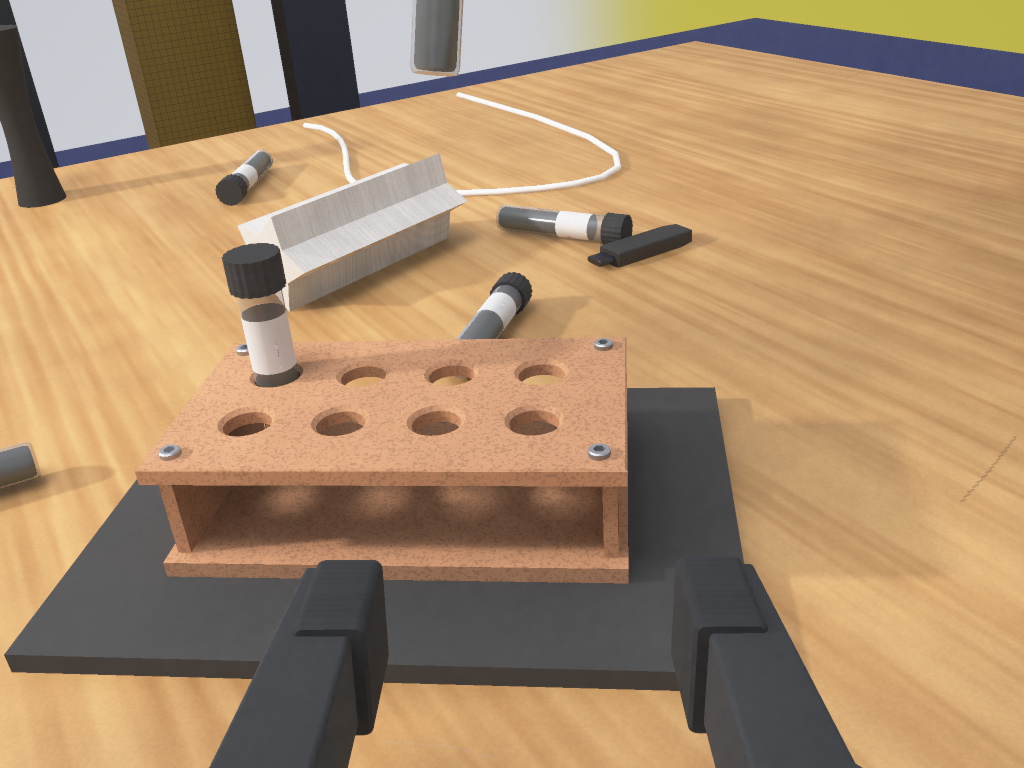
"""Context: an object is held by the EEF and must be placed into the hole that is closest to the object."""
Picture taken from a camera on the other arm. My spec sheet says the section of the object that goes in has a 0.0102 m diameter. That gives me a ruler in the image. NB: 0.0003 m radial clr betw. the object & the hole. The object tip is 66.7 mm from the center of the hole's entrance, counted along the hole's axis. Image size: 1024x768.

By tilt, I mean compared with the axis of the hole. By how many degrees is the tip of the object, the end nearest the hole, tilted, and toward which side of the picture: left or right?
9° to the left
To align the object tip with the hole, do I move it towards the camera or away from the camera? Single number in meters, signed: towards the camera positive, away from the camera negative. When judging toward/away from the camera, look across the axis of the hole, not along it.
0.0052
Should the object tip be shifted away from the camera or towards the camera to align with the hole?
Towards
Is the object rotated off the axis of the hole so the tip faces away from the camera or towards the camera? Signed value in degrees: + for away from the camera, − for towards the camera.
-16
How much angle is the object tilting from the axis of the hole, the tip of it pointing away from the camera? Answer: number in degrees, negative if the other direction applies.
-16
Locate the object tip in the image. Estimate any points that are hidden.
(434, 73)
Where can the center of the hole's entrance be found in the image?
(451, 372)
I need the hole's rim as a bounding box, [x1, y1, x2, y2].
[428, 361, 474, 383]
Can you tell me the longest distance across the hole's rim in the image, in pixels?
46
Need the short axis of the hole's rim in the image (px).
21
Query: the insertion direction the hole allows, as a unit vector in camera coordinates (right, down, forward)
[0.07, 0.87, 0.49]
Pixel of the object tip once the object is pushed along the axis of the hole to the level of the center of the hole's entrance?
(464, 360)
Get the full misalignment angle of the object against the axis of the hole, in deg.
18
